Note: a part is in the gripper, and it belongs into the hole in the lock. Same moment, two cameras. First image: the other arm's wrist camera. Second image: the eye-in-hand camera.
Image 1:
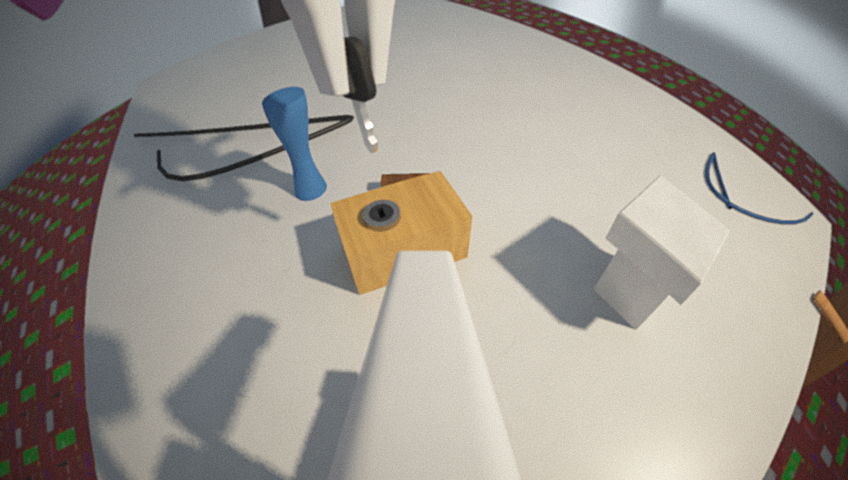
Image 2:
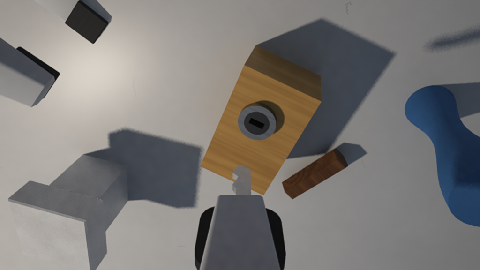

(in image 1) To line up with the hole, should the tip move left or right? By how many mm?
left, 0.7 mm

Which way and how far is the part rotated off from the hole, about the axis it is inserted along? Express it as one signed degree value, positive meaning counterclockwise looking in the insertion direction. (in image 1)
+20°

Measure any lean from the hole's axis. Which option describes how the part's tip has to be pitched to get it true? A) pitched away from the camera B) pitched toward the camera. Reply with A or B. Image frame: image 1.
A

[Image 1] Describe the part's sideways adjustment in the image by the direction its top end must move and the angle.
Right, 7°

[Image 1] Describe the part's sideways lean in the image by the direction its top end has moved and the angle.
Left, 7°
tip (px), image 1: (373, 151)
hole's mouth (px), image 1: (381, 212)
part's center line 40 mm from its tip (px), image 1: (349, 67)
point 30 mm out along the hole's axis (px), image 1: (374, 167)
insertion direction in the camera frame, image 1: [0.02, 0.64, 0.77]
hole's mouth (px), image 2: (256, 123)
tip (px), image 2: (241, 168)
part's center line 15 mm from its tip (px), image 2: (241, 190)
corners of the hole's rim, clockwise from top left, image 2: (251, 117), (265, 124), (262, 129), (248, 122)
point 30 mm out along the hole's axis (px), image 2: (246, 155)
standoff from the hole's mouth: 38.5 mm
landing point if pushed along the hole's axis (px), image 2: (256, 124)
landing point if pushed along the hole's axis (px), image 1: (382, 212)
